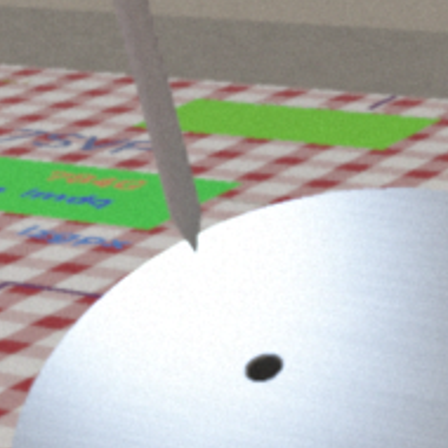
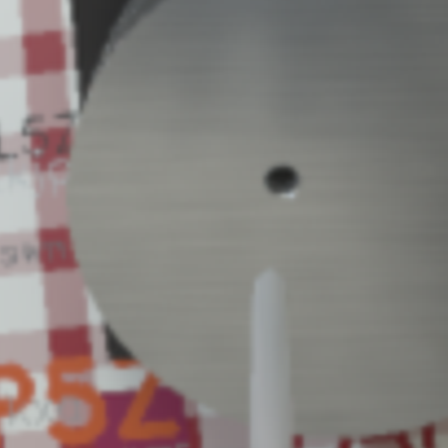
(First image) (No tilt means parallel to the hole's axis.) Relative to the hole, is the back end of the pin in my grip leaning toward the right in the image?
Yes
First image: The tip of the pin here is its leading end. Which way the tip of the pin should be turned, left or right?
It should be turned to the right.
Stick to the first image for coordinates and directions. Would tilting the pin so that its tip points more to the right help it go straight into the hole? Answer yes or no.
yes
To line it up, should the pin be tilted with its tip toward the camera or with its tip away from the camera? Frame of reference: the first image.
Tilt it 7° with its tip away from the camera.
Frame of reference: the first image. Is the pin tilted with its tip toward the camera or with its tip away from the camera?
It's tilted 7° with its tip toward the camera.
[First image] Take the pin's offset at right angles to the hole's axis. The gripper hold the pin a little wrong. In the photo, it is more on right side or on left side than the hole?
Left side
